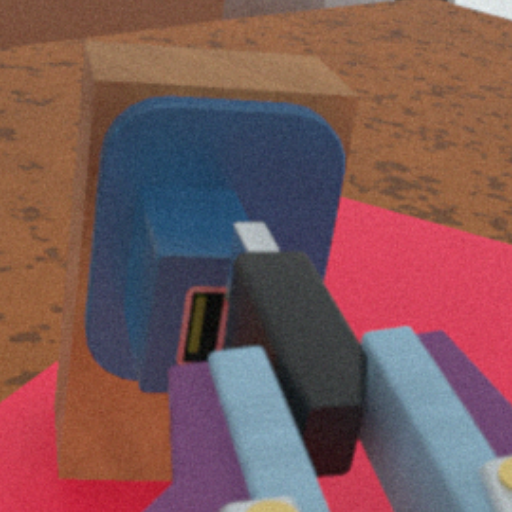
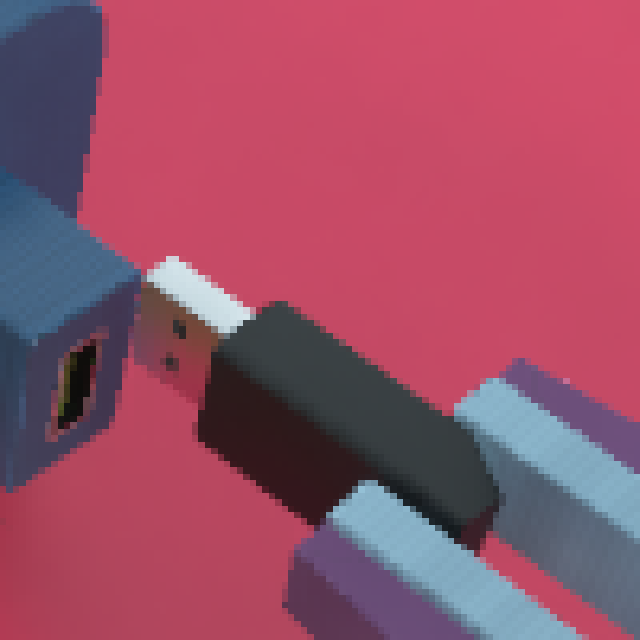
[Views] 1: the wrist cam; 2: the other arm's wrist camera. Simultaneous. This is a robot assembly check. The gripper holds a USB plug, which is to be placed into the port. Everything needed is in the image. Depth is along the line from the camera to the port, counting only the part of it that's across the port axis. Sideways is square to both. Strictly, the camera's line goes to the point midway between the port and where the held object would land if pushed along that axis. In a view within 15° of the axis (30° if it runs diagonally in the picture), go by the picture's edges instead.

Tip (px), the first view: [244, 260]
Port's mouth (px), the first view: [203, 328]
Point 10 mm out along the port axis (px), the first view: [215, 363]
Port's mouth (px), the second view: [75, 386]
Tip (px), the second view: [149, 306]
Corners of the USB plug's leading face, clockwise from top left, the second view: [142, 275], [172, 253], [156, 335], [127, 356]
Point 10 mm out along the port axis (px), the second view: [140, 437]
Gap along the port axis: 0.005 m
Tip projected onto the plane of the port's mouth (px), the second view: [113, 279]
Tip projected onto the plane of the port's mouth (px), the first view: [237, 244]

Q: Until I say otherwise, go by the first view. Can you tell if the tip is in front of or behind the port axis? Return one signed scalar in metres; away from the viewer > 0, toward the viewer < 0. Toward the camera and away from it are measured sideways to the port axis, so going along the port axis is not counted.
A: -0.011

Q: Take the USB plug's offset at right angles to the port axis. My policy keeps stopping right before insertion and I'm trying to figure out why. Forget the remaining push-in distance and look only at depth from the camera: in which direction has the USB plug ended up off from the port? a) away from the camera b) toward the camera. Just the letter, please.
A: b

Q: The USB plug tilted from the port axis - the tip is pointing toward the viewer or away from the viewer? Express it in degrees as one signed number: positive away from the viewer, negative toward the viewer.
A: -1

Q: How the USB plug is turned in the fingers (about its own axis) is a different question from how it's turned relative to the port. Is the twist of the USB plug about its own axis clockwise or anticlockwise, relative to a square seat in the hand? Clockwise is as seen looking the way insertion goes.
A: Clockwise

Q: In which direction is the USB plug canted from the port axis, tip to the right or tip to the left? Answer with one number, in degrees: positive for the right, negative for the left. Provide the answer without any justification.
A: -1

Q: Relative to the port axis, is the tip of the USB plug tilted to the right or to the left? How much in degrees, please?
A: Left, 1 degree

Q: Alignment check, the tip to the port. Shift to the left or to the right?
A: Left

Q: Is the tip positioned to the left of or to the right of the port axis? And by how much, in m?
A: Right, 0.009 m

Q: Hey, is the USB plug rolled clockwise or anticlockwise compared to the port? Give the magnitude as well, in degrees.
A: Anticlockwise, 2 degrees
